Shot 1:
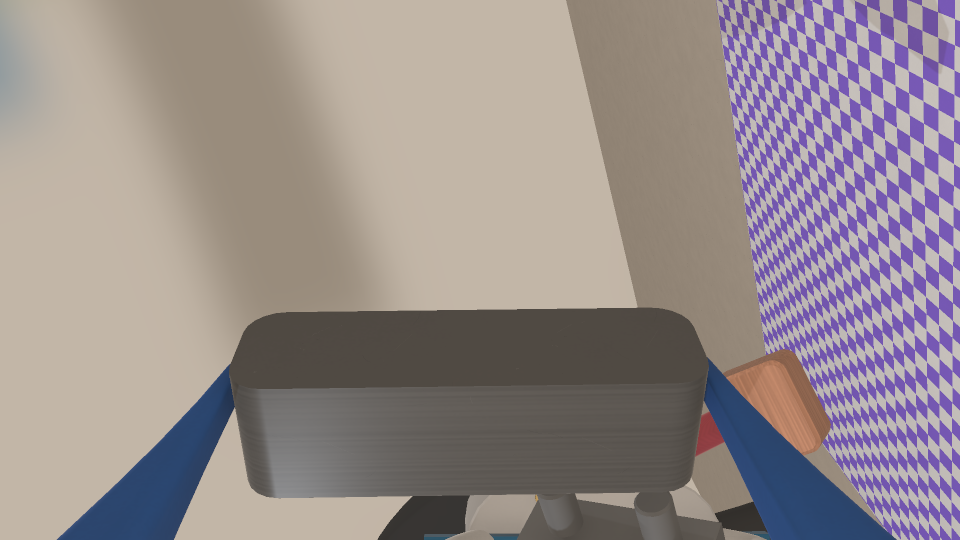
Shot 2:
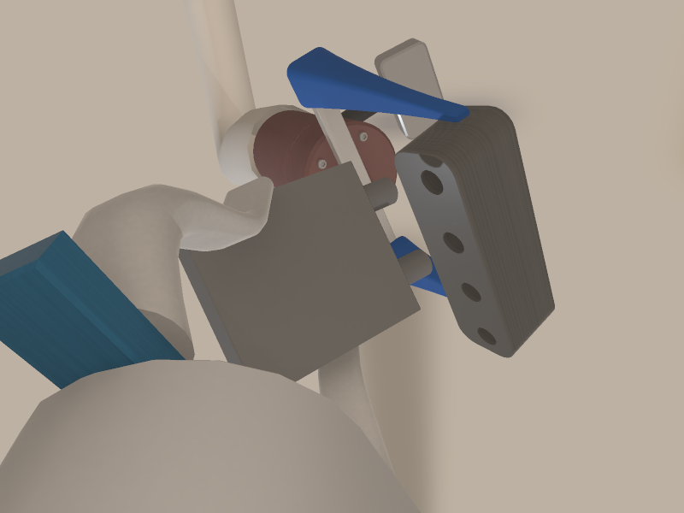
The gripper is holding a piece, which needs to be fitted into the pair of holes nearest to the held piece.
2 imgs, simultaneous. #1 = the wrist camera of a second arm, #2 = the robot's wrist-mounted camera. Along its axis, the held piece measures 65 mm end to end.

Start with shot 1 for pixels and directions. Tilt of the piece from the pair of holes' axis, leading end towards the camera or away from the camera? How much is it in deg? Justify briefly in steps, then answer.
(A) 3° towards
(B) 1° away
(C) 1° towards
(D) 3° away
Leading end at (601, 491)
10 mm back along its center line: (610, 522)
If it were straight, that would be at (598, 524)
The difference has a component of 1.6 px away from the camera
At about 3.17 px/mm, that's 1.6 / 3.17 = 0.5 mm
Its back end leans asin(0.5 / 10) = 3° that way, so its leading end points towards the camera
Answer: A

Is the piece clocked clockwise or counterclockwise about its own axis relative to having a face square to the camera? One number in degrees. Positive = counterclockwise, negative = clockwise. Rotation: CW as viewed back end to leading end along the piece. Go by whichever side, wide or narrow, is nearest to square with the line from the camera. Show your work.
Across its leading end, its midline runs from (536, 481) to (671, 502)
Square to the camera, that would run from (531, 511) to (671, 471)
So it's rolled about 33° counterclockwise
Answer: 33

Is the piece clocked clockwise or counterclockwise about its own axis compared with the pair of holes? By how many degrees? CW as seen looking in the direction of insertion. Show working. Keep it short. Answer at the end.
Across its leading end, its midline runs from (536, 481) to (671, 502)
Matched to the pair of holes, that would run from (531, 508) to (672, 475)
So it's rolled about 29° counterclockwise
Answer: Counterclockwise, 29°

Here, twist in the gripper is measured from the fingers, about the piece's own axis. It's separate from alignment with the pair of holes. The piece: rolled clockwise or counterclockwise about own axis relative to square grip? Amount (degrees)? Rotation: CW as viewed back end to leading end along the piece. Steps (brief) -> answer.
Across its leading end, its midline runs from (536, 481) to (671, 502)
Square in the fingers, that would run from (531, 508) to (672, 475)
So it's rolled about 29° counterclockwise
Answer: Counterclockwise, 29°
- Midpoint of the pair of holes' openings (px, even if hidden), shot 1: (579, 442)
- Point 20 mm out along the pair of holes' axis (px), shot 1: (574, 510)
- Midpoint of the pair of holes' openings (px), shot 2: (443, 214)
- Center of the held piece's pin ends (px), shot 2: (406, 225)
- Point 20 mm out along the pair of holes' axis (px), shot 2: (400, 251)
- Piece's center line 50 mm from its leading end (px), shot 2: (264, 291)
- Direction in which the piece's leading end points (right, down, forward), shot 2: [0.81, -0.38, 0.44]
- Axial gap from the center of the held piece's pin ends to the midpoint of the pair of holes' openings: 14.0 mm
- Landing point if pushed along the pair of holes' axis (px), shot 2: (436, 199)
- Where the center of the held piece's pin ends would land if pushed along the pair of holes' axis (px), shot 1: (605, 443)
